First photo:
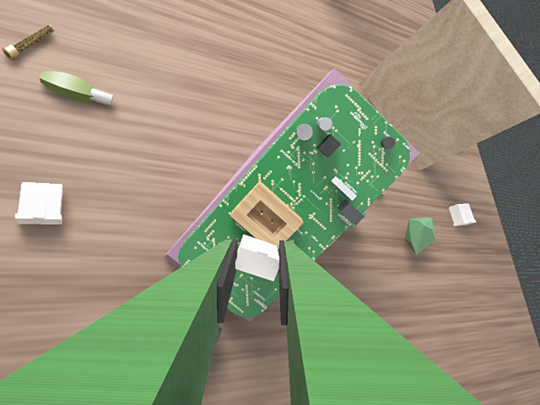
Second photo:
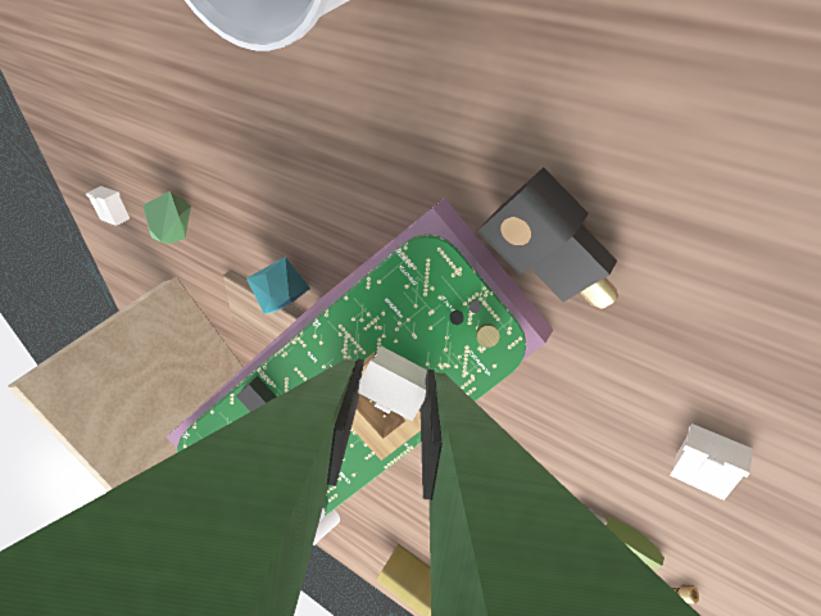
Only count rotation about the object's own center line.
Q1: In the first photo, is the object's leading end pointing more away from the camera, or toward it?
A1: away
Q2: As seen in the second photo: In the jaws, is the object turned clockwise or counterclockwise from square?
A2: clockwise
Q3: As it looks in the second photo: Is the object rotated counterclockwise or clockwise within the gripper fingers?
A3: clockwise
